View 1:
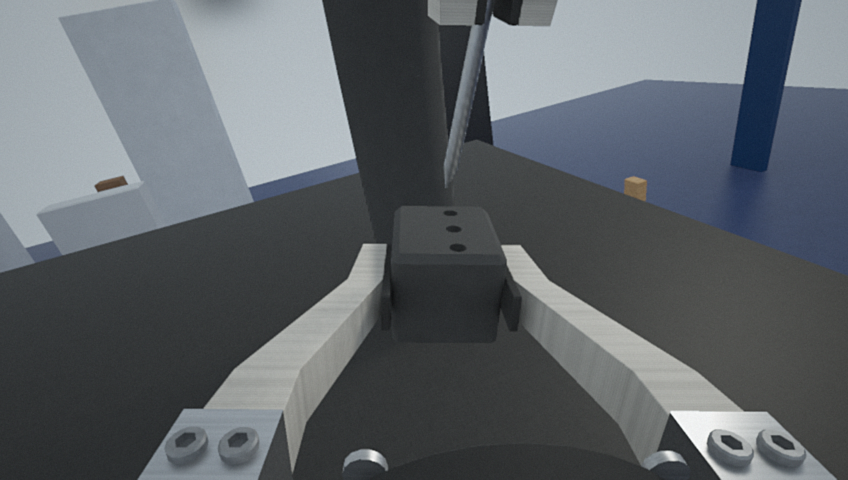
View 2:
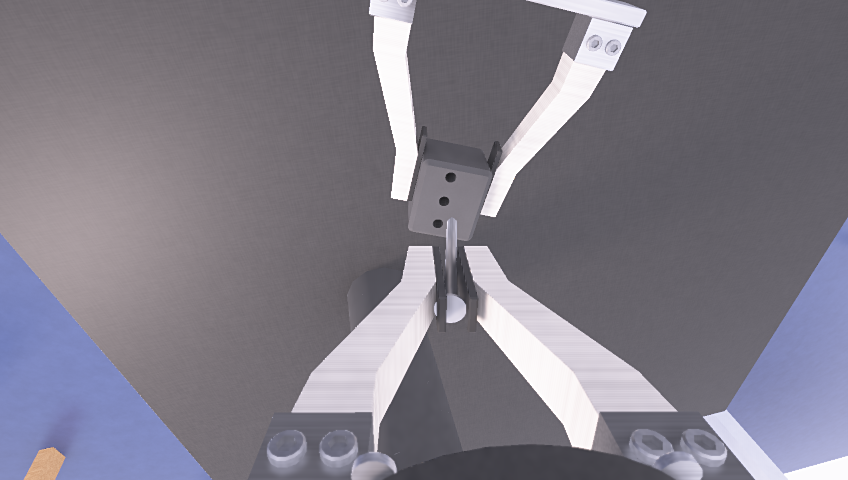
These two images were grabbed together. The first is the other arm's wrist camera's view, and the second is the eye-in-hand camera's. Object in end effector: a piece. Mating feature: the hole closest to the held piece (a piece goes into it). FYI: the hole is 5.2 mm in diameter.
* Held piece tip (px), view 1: (446, 187)
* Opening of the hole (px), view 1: (453, 229)
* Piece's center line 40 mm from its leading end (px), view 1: (475, 49)
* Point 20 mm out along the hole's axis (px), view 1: (457, 169)
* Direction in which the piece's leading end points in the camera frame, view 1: [-0.14, 0.81, 0.57]
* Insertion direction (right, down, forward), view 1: [-0.01, 0.88, 0.47]
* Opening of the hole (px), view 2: (444, 201)
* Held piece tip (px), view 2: (452, 217)
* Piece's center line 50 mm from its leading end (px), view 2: (451, 267)
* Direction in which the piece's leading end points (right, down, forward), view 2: [0.10, -0.41, 0.91]
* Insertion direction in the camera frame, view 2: [0.00, -0.55, 0.84]
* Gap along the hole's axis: 13.9 mm
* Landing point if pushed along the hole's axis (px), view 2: (449, 203)
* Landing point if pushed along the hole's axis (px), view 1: (444, 227)

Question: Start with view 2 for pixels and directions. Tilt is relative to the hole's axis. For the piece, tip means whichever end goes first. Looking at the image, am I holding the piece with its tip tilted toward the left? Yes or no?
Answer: No

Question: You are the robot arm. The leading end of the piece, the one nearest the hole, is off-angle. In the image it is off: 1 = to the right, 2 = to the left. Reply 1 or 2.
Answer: 1

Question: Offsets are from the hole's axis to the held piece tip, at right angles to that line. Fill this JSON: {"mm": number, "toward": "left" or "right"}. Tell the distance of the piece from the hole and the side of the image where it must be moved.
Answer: {"mm": 2.5, "toward": "left"}

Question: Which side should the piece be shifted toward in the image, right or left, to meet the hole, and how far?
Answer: Left, 2.5 mm

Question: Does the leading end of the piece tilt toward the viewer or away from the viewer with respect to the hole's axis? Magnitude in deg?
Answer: Away, 10°

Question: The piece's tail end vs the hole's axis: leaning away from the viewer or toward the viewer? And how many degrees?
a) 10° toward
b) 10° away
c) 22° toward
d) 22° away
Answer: a

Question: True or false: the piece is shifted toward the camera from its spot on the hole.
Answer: False

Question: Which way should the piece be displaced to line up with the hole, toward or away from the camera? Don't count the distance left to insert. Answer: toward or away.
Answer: toward
